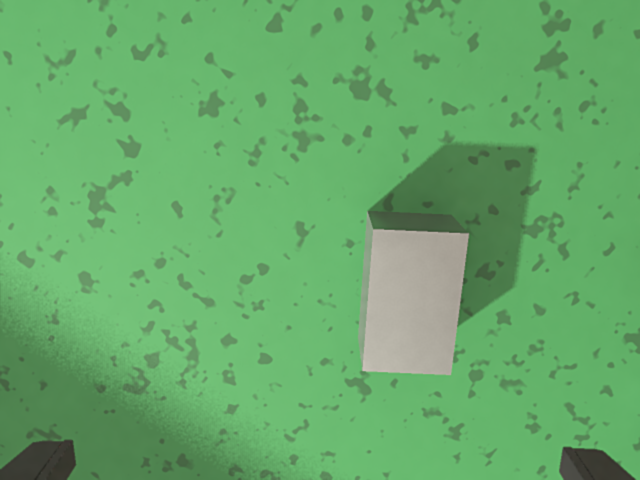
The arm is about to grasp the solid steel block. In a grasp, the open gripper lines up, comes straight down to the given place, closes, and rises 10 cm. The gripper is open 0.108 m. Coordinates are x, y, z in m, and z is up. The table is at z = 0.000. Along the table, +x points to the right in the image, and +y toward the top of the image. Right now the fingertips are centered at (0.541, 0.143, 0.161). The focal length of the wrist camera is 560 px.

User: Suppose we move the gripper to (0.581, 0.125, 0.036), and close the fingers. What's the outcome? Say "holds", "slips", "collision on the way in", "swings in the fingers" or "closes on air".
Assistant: closes on air

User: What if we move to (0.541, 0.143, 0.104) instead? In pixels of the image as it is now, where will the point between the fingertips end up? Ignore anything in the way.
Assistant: (319, 339)

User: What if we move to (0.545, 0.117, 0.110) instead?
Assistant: (331, 421)
